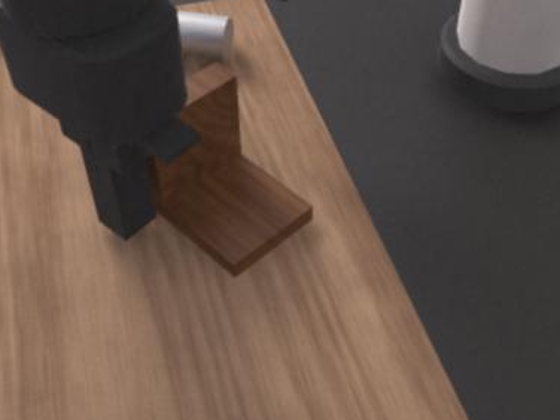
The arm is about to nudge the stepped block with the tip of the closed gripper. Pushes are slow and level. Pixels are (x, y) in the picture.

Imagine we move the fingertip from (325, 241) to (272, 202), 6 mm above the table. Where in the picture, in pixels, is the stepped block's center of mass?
(207, 166)

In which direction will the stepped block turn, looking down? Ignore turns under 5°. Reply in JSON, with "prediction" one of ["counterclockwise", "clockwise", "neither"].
{"prediction": "counterclockwise"}
